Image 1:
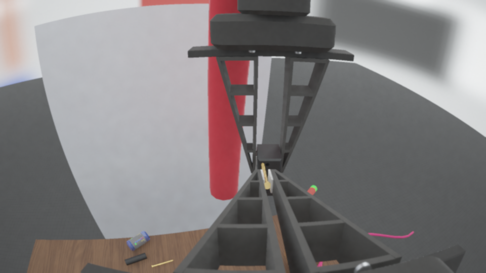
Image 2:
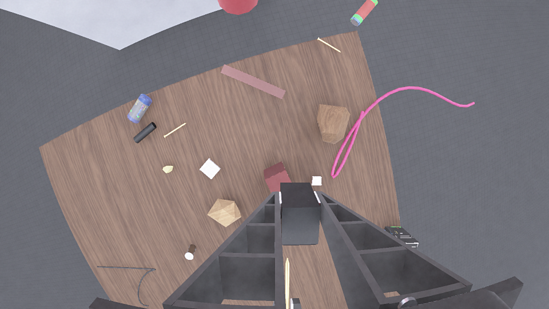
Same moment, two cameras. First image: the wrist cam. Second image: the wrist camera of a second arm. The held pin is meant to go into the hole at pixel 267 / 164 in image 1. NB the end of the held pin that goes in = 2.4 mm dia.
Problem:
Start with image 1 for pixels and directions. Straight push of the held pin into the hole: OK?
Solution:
No. Swing the held pin's back end 3° to the left and 18° away from the viewer, pivoting on its tip. Shift the held pin 4.4 mm to the right and 7.9 mm away from the viewer. Then guide it straight in.
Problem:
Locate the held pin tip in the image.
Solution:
(262,163)
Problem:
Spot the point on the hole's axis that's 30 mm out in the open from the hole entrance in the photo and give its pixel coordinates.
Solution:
(270,187)
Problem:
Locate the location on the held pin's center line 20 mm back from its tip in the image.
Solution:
(264,171)
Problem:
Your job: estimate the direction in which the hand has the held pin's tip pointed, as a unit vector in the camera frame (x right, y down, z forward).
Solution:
[0.01, -0.23, 0.97]
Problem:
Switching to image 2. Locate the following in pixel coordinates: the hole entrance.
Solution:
(295,241)
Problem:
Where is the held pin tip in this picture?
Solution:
(287,257)
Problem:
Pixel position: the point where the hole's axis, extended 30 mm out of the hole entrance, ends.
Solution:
(294,280)
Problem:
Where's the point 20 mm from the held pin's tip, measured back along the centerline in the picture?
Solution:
(287,288)
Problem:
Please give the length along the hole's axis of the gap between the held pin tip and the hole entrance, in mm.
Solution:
6.9 mm
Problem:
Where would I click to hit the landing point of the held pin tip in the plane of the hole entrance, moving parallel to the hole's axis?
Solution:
(287,248)
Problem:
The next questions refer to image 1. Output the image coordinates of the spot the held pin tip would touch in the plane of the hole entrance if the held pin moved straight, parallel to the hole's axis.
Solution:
(261,158)
